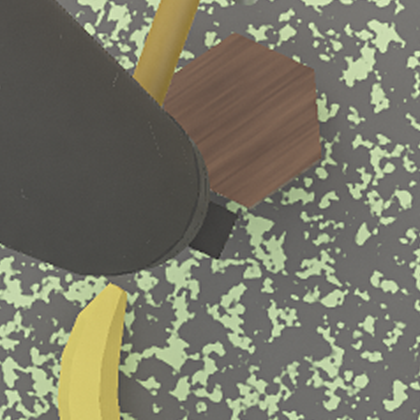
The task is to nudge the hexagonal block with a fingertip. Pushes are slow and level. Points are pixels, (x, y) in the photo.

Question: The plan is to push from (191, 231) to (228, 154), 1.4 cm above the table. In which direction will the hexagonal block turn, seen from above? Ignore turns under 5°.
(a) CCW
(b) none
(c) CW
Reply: b
